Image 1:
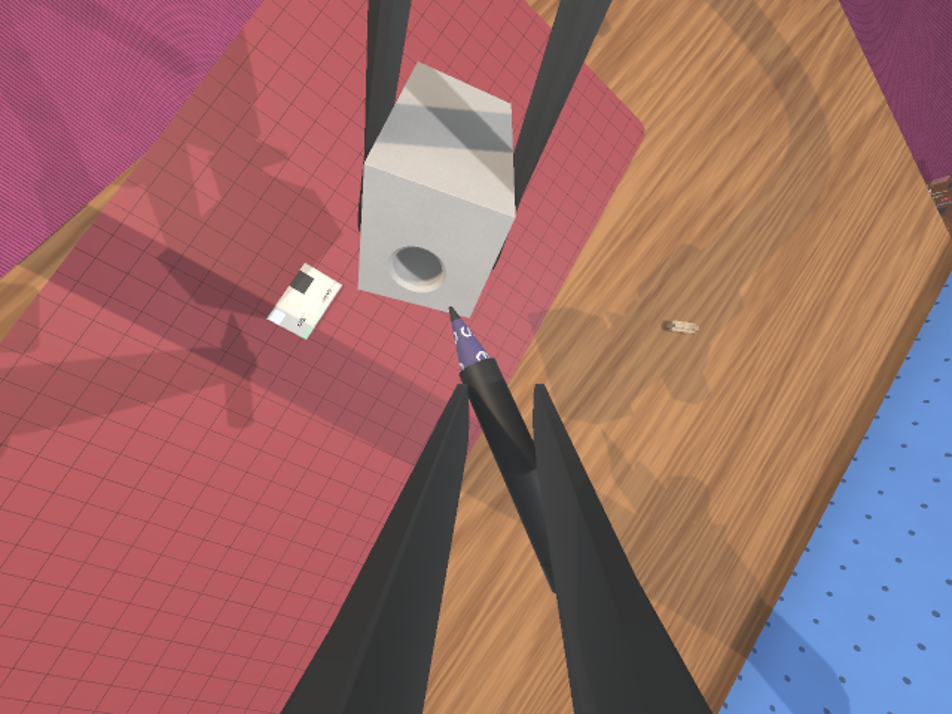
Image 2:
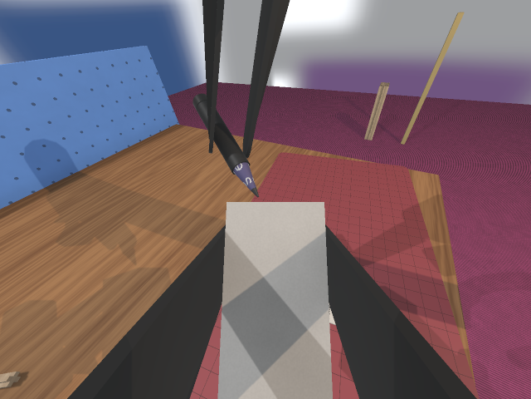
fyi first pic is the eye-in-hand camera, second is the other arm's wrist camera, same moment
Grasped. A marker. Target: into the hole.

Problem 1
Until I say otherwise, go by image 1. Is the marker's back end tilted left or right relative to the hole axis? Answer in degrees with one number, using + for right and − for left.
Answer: +30

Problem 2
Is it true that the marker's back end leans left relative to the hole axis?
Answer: no

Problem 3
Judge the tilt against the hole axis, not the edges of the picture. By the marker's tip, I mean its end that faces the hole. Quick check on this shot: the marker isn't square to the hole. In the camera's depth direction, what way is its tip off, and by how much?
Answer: Toward the camera, 13°

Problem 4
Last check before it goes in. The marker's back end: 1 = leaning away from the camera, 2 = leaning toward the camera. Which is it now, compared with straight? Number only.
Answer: 1

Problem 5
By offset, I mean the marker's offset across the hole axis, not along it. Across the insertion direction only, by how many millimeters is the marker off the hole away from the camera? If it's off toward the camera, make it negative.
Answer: +5.1 mm

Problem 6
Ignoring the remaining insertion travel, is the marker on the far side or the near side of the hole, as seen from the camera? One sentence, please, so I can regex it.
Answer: It is on the far side.
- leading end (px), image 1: (450,307)
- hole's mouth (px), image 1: (417,270)
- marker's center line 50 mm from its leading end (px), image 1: (514,451)
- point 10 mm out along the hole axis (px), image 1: (412,292)
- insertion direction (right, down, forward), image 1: [0.01, -0.81, 0.59]
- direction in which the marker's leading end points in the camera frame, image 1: [-0.41, -0.88, 0.24]
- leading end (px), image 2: (258,196)
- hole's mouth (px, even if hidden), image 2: (279,209)
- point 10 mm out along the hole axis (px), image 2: (279,192)
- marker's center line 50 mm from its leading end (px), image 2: (222,136)
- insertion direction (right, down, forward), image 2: [0.00, 0.99, -0.17]
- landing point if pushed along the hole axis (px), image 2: (257,210)
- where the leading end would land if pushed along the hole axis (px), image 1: (452,290)

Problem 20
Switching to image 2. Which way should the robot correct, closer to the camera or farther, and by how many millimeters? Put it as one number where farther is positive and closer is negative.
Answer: -4.6 mm

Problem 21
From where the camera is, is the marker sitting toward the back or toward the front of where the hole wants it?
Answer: back

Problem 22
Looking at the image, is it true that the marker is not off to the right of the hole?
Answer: Yes
